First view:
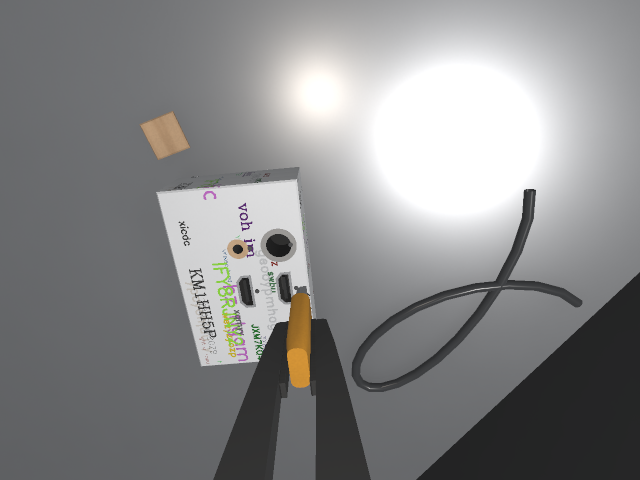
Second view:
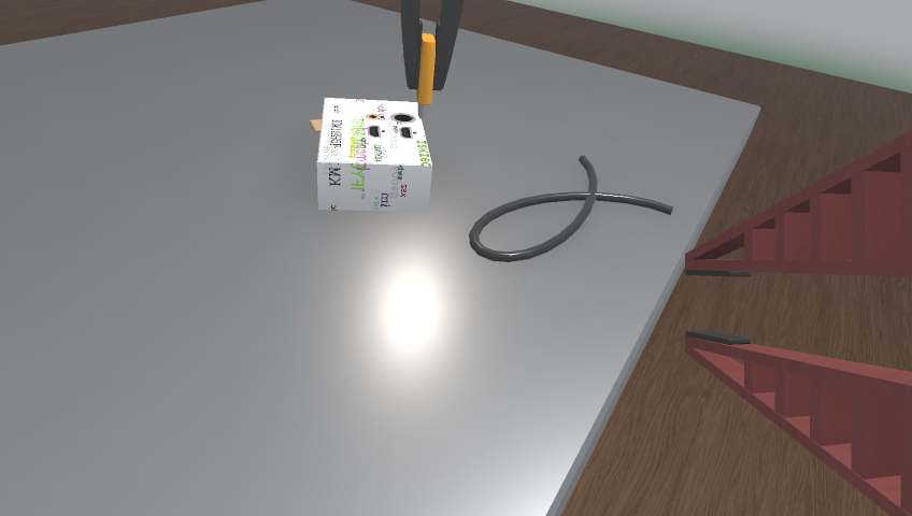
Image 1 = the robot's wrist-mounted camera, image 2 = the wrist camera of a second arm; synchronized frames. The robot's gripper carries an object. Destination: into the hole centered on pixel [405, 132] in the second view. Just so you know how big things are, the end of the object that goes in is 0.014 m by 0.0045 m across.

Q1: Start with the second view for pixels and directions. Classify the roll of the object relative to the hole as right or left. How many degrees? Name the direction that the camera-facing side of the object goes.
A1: 0°

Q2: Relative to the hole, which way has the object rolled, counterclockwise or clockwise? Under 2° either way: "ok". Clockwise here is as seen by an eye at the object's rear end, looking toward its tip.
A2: ok

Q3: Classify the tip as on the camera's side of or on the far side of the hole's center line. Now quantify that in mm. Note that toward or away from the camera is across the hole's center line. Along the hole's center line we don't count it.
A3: 0.4 mm to the far side
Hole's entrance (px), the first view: [284, 288]
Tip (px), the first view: [302, 300]
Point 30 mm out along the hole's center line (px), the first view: [278, 327]
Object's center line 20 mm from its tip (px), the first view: [301, 328]
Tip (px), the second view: [422, 115]
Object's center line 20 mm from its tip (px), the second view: [425, 79]
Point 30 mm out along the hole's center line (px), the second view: [408, 80]
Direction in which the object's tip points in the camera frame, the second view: [-0.10, 0.81, 0.57]
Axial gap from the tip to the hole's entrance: 11.0 mm
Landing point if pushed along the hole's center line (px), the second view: [420, 133]
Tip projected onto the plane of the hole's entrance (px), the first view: [303, 288]
